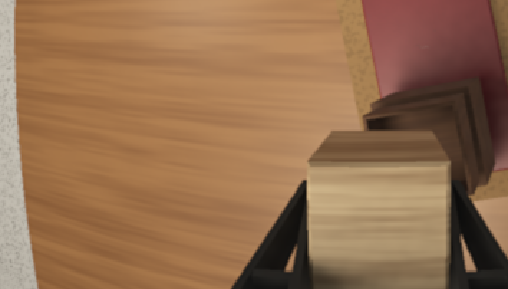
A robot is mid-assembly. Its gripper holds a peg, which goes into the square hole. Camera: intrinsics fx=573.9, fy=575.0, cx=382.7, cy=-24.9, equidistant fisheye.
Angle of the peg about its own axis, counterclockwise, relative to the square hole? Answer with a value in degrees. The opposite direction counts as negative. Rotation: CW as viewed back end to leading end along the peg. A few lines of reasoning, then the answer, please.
Across its leading end, its midline runs from [335, 178] to [428, 178]
Matched to the square hole, that would run from [336, 187] to [427, 170]
So it's rolled about 11° clockwise
=> -11

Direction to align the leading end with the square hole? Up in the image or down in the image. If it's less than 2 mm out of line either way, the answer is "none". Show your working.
Leading end at [382, 179], square hole at [416, 156]
Gap along the axis ≈ 25.5 mm
Pushed straight in, it lands at [406, 156]
Its miss has a component of 1.1 px down in the image
Scale that way ≈ 3.25 px/mm
Offset = 1.1 / 3.25 = 0.3 mm
=> none

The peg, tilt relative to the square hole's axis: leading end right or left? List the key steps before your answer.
Leading end at [382, 179]
30 mm back along its center line: [380, 208]
If it were straight, that would be at [341, 216]
The difference has a component of 37.4 px right
At about 4.67 px/mm, that's 37.4 / 4.67 = 8.0 mm
Its back end leans asin(8.0 / 30) = 15° that way, so its leading end points left
=> Left

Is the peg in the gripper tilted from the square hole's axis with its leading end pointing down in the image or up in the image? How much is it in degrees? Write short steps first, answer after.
Leading end at [382, 179]
30 mm back along its center line: [380, 208]
If it were straight, that would be at [341, 216]
The difference has a component of 9.7 px up in the image
At about 4.5 px/mm, that's 9.7 / 4.5 = 2.2 mm
Its back end leans asin(2.2 / 30) = 4° that way, so its leading end points down in the image
=> 4° down

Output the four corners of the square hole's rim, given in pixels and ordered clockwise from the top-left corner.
[366, 119], [452, 105], [468, 191], [383, 203]

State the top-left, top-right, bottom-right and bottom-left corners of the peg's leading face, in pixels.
[335, 133], [428, 133], [428, 222], [336, 222]

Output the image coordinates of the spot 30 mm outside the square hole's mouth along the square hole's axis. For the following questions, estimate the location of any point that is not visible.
[389, 183]

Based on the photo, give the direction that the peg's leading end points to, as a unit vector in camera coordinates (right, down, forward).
[0.01, 0.15, 0.99]
